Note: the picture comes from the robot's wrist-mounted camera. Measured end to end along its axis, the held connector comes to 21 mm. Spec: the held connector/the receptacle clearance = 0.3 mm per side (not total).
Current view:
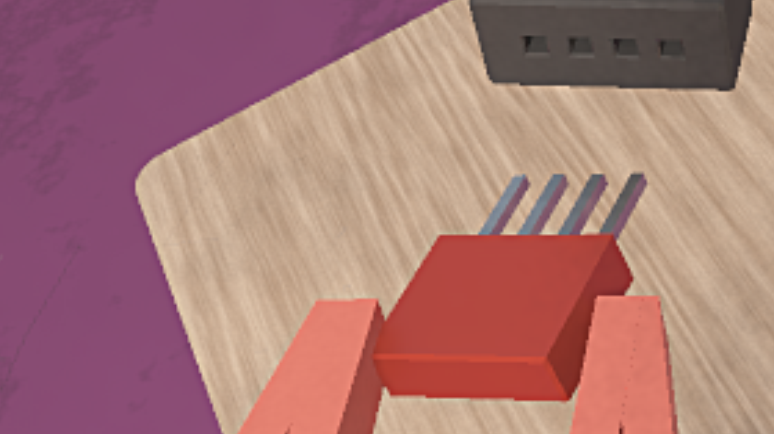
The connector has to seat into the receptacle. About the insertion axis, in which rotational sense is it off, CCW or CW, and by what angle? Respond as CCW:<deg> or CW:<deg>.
CCW:13
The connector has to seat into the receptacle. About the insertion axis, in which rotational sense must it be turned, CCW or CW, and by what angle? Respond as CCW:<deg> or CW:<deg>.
CW:13
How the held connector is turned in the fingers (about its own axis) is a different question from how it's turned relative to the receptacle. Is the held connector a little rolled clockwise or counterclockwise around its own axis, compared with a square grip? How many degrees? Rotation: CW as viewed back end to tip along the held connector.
Counterclockwise, 13 degrees
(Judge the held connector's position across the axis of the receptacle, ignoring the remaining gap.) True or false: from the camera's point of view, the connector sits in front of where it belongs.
False
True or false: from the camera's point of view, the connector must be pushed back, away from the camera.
False
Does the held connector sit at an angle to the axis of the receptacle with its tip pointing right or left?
Right
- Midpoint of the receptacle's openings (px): [602, 48]
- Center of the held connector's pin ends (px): [580, 179]
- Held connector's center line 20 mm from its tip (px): [470, 369]
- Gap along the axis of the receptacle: 5.2 mm
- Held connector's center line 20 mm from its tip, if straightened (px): [522, 382]
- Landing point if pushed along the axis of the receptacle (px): [593, 132]
